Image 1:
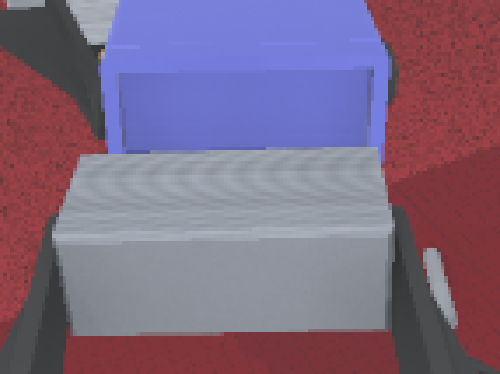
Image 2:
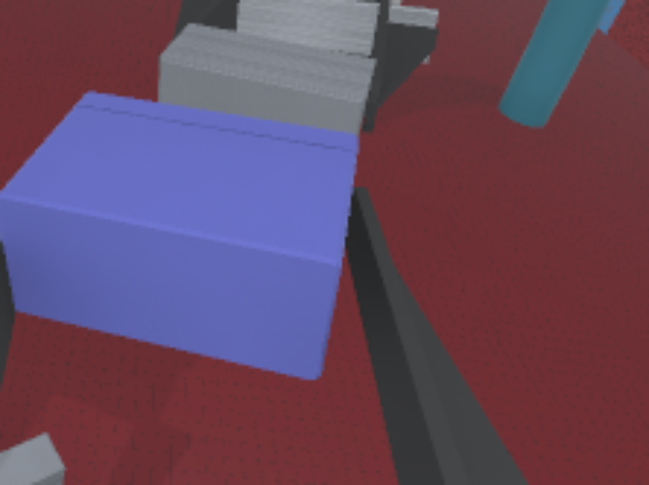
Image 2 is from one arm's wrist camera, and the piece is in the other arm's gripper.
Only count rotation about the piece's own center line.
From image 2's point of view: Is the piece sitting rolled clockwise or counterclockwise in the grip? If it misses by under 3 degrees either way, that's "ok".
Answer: ok
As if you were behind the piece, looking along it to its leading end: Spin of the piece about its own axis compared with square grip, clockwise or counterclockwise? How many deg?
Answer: Counterclockwise, 2 degrees
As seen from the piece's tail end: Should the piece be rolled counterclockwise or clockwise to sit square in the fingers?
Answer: Clockwise
